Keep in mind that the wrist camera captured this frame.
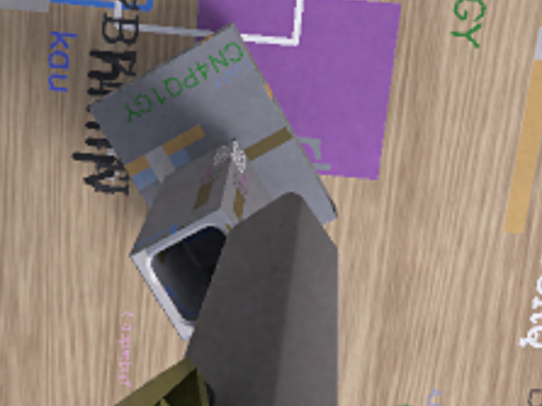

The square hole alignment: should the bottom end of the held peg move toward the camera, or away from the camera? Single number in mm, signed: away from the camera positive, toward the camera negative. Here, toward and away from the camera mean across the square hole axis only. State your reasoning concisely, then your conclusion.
Tip at [283, 245], square hole at [201, 275]
Gap along the axis ≈ 15.0 mm
Pushed straight in, it lands at [283, 223]
Its miss has a component of 62.3 px toward the camera
Scale that way ≈ 4.51 px/mm
Offset = 62.3 / 4.51 = 13.8 mm
So: +13.8
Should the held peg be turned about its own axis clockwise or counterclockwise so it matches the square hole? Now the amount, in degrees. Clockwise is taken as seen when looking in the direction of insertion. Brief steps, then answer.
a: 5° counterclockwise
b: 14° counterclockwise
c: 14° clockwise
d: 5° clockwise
Across its tip, its midline runs from [249, 266] to [317, 223]
Matched to the square hole, that would run from [247, 263] to [319, 226]
So it's rolled about 5° counterclockwise
So: d
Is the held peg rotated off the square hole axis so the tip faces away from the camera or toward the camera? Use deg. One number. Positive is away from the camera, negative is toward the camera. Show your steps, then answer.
Tip at [283, 245]
50 mm back along its center line: [266, 340]
If it were straight, that would be at [282, 346]
The difference has a component of 3.2 px toward the camera
At about 6.16 px/mm, that's 3.2 / 6.16 = 0.5 mm
Its tail end leans asin(0.5 / 50) = 1° that way, so its tip points away from the camera
So: +1
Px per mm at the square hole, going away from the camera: 4.4
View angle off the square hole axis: 20°
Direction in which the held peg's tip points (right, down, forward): [0.09, -0.30, 0.95]
